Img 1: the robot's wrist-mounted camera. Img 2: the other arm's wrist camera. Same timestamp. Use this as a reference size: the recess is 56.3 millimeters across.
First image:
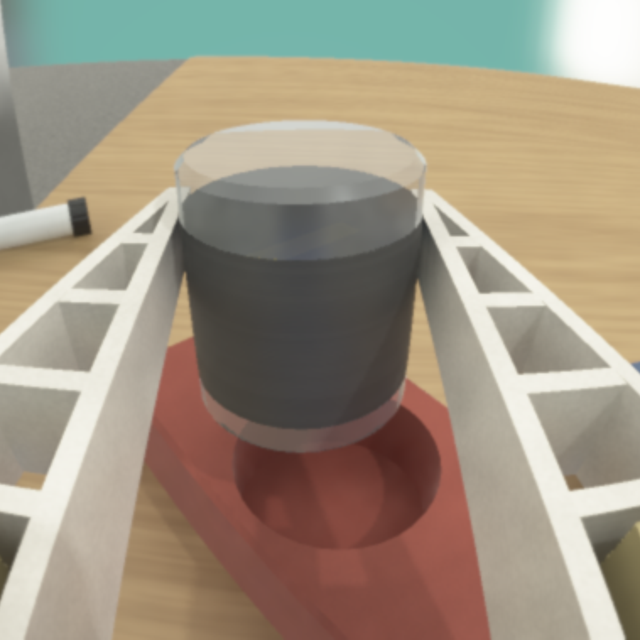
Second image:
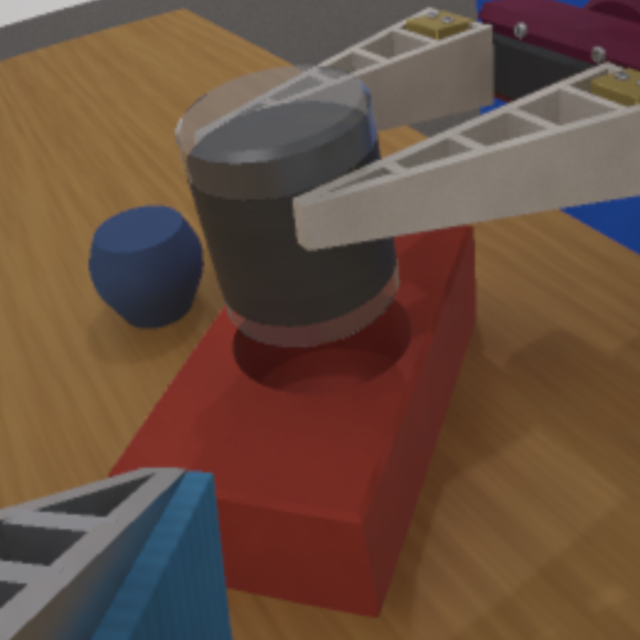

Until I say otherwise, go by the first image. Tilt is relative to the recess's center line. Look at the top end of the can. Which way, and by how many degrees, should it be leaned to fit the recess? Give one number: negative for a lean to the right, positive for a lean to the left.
-2°

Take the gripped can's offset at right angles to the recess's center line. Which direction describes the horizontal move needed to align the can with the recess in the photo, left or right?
Right

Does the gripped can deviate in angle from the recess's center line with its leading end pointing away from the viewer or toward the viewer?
toward

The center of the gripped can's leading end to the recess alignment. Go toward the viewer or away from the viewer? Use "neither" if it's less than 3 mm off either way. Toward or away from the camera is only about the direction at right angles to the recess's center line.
toward

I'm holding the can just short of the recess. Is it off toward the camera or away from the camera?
It's off away from the camera.
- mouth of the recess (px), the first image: (337, 458)
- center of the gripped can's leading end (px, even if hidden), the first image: (302, 384)
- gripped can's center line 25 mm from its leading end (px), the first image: (301, 298)
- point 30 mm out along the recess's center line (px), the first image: (346, 381)
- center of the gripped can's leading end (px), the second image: (313, 292)
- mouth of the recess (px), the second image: (321, 334)
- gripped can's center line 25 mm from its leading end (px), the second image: (296, 219)
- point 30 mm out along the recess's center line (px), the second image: (309, 251)
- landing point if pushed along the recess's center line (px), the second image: (323, 356)
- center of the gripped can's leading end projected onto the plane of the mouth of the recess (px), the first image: (300, 442)

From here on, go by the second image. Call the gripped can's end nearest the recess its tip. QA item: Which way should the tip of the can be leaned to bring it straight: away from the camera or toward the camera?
The tip should be leaned 4° toward the camera.

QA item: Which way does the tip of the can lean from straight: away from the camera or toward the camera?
The tip leans 4° away from the camera.
